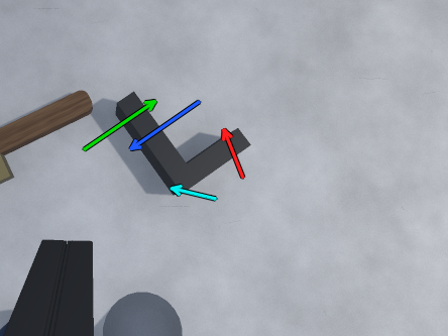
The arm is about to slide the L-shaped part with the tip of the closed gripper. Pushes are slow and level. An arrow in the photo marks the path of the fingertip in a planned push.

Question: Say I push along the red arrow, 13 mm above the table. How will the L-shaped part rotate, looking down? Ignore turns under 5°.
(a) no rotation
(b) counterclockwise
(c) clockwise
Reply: b
